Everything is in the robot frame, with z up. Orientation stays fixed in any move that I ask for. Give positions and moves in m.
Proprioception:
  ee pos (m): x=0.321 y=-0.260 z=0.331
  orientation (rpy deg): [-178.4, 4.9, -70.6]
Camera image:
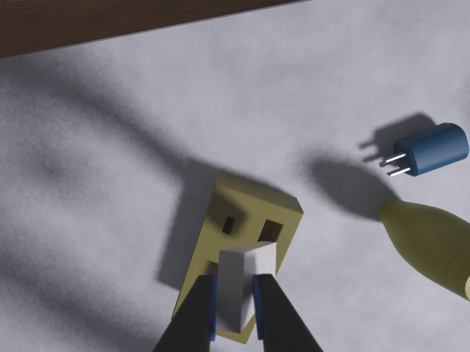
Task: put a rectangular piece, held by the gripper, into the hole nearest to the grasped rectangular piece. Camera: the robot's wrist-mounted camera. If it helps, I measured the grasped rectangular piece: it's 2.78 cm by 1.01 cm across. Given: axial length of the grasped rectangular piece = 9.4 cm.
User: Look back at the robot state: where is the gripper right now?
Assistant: x=0.321 y=-0.260 z=0.331
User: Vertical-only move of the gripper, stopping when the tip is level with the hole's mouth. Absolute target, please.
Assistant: x=0.321 y=-0.260 z=0.301
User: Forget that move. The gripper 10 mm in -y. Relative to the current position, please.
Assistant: x=0.000 y=-0.010 z=0.000
